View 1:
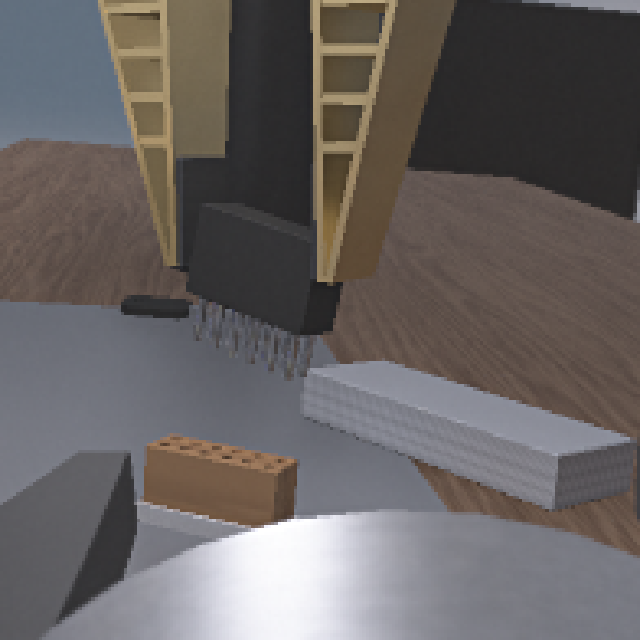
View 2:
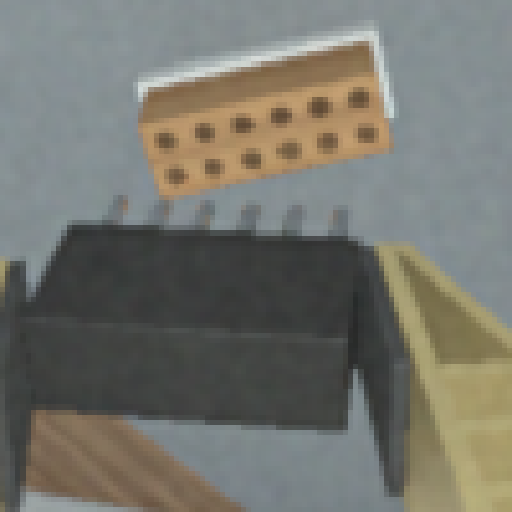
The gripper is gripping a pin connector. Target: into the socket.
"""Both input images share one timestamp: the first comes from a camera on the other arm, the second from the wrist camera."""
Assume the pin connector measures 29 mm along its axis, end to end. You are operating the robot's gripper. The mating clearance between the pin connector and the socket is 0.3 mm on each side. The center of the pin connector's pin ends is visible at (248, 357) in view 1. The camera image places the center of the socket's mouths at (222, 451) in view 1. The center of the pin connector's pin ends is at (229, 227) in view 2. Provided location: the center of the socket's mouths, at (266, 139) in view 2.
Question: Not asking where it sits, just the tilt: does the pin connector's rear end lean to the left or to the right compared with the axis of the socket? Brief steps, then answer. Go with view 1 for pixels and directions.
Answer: Leading end at (248, 357)
20 mm back along its center line: (266, 266)
If it were straight, that would be at (255, 263)
The difference has a component of 11.8 px to the right
At about 4.81 px/mm, that's 11.8 / 4.81 = 2.5 mm
Its rear end leans asin(2.5 / 20) = 7° that way, so its leading end points to the left
Answer: right

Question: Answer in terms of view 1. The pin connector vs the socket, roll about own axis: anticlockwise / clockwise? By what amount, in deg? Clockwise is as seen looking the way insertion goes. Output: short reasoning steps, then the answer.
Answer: Across its leading end, its midline runs from (204, 339) to (294, 377)
Matched to the socket, that would run from (196, 340) to (301, 375)
So it's rolled about 13° clockwise
Answer: 13 degrees clockwise

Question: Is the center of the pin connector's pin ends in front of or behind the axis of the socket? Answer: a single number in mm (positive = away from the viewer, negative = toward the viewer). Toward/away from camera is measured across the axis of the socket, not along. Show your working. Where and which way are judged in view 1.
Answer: View 1: leading end at (248, 357), socket at (222, 451)
View 2: leading end at (229, 227), socket at (266, 139)
Let g be the gap along the axis, d the offset away from view 1's camera, and s the offset to the right in view 1
s ≈ 4.2 mm
In view 1 it looks 20.1 mm out along the axis: 0.96 g + 0.29 d = 20.1
In view 2 it looks -4.0 mm across the axis (right is positive): 0.65 d - 0.76 s = -4.0
Solving: g = 21.3 mm, d = -1.2 mm
Answer: -1.2

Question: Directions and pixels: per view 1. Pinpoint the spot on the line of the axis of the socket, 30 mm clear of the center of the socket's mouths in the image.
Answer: (231, 314)

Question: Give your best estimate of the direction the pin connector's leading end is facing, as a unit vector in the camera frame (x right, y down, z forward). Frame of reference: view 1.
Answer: [-0.21, 0.95, 0.24]

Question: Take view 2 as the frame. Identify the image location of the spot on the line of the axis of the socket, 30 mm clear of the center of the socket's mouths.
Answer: (265, 250)

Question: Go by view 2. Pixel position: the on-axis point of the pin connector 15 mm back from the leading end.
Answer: (207, 297)

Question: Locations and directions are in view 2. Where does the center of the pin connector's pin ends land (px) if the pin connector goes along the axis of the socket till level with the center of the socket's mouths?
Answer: (234, 151)

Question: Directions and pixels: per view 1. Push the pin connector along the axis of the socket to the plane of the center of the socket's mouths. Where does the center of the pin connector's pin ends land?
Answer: (241, 454)
